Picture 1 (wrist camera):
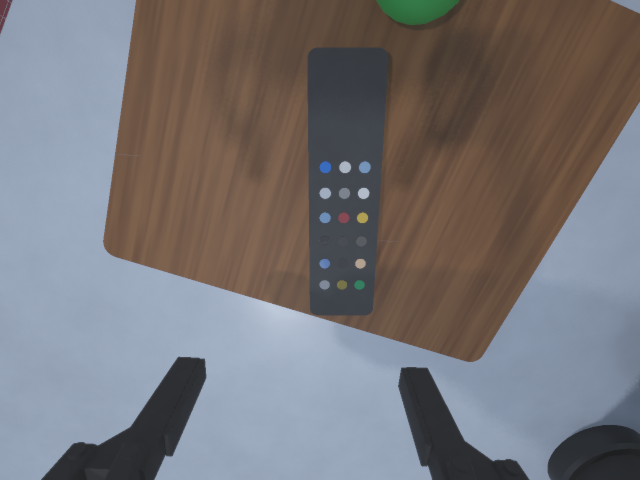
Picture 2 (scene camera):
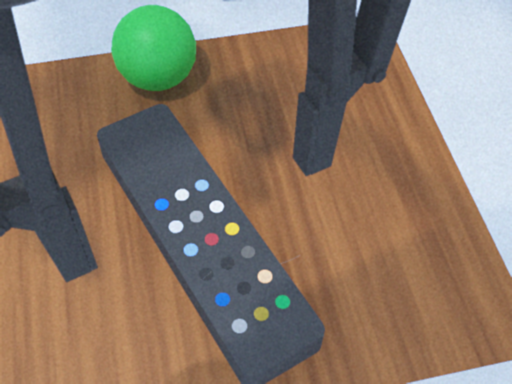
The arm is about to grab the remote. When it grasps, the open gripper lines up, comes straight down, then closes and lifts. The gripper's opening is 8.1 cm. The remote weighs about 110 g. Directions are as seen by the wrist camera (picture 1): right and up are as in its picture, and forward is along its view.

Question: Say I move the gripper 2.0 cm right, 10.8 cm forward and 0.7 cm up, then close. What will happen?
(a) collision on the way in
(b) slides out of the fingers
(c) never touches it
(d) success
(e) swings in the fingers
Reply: d

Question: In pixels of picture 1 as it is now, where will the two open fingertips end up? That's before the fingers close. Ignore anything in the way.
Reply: [282, 303] and [392, 308]
